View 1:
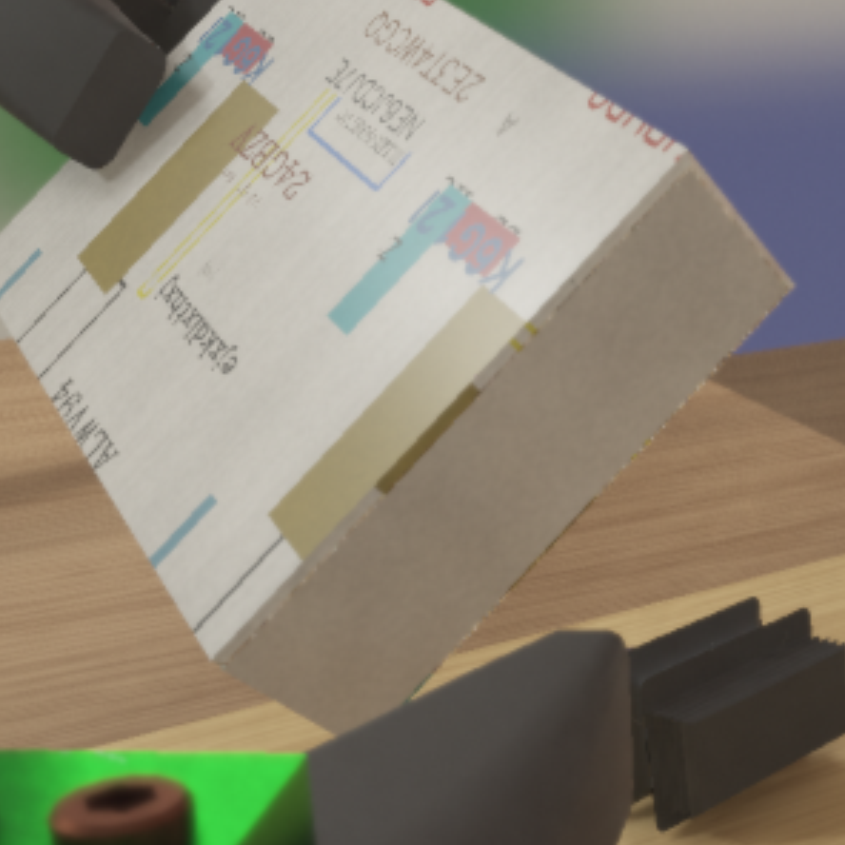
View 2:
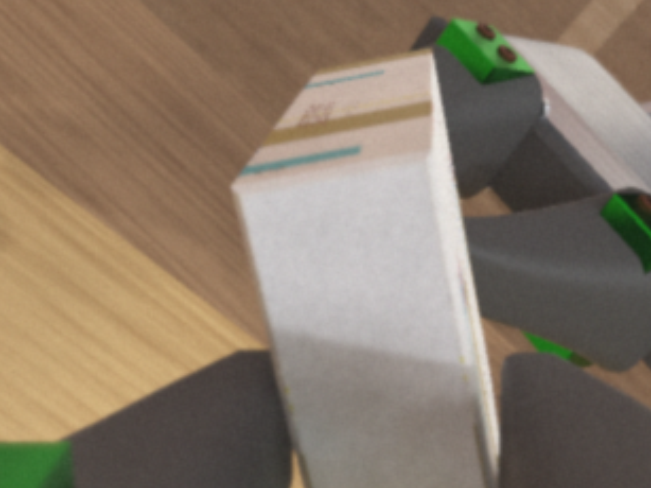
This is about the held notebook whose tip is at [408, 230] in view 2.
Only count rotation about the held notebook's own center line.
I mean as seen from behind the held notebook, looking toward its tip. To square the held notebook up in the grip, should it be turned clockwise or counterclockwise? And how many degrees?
clockwise, 11°
